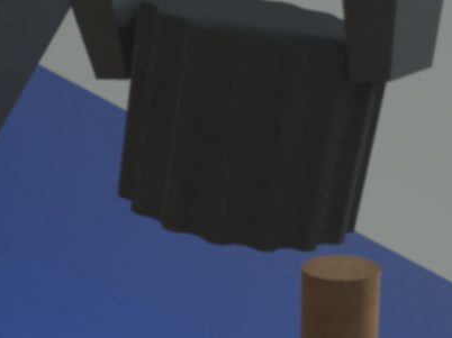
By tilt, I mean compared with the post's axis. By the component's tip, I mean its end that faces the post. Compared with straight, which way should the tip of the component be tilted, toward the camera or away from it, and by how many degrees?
Toward the camera, 3°
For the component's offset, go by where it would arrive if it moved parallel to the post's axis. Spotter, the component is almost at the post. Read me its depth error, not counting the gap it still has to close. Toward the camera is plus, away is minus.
+6 mm
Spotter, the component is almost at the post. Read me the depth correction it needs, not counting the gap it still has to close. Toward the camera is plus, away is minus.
-6 mm
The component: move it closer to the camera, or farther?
Farther
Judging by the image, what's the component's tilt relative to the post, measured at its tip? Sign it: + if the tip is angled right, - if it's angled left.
-9°
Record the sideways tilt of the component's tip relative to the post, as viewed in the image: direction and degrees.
Left, 9°
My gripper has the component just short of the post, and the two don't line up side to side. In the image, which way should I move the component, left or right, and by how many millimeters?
Right, 10 mm
